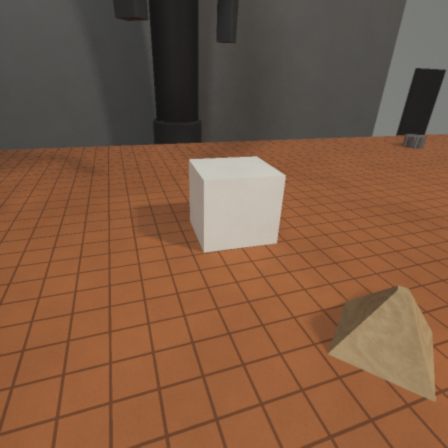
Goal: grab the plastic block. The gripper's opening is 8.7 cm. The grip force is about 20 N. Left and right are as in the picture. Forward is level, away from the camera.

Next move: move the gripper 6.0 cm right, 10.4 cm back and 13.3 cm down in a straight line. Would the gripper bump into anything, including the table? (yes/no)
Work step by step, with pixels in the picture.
Path of the gripper's tip: [190, 33] to [307, 365]
Height above the table: 11.8 cm to -1.5 cm
After 9.7 cm, a finger hits the plastic block at [264, 170].
Answer: yes
